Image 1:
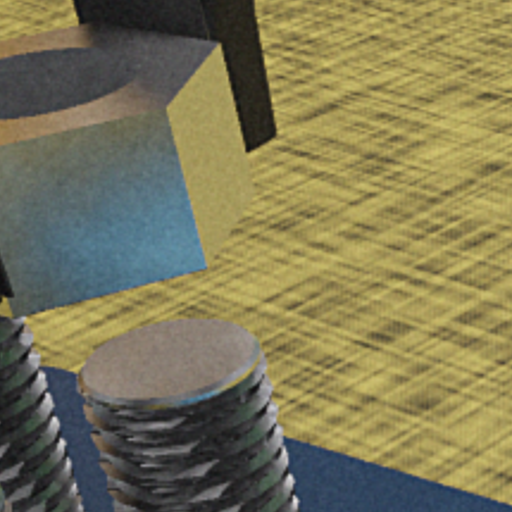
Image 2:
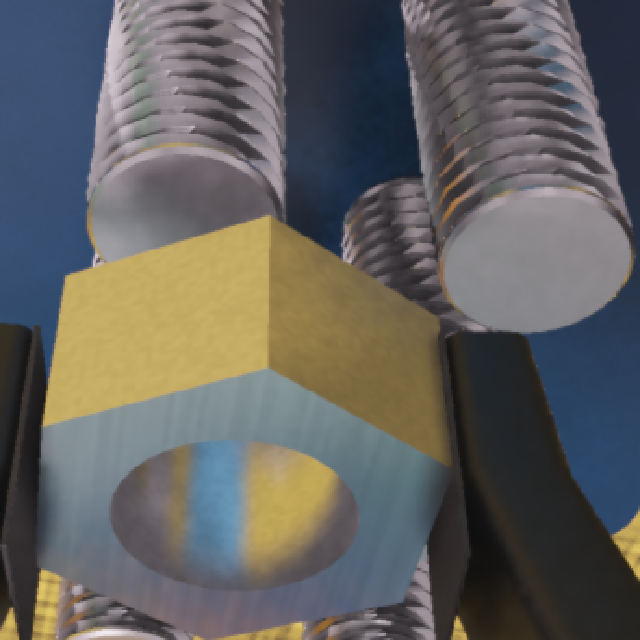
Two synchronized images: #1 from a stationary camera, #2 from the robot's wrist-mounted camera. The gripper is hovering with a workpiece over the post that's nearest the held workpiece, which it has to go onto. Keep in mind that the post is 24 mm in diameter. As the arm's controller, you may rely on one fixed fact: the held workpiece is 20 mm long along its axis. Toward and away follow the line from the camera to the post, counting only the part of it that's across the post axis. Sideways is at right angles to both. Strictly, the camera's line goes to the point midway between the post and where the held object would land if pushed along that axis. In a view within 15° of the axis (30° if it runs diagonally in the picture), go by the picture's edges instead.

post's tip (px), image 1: (168, 357)
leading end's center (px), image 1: (78, 240)
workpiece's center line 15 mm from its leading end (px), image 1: (45, 125)
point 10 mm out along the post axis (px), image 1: (150, 288)
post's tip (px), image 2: (185, 228)
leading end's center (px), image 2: (239, 367)
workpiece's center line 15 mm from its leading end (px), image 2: (235, 476)
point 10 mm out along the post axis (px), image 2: (181, 286)
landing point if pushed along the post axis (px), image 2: (241, 248)
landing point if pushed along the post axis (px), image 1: (117, 377)
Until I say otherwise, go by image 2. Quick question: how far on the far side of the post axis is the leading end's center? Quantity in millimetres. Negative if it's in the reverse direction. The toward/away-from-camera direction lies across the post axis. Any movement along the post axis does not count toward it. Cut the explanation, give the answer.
+2.7
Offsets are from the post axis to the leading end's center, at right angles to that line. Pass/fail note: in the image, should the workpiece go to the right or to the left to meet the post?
To the left
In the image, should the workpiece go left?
Yes
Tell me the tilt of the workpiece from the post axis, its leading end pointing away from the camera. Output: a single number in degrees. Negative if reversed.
-1
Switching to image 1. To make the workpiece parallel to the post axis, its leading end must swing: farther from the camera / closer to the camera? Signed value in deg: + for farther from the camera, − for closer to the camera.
+1
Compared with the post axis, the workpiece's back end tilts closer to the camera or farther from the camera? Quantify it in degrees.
1 degree farther
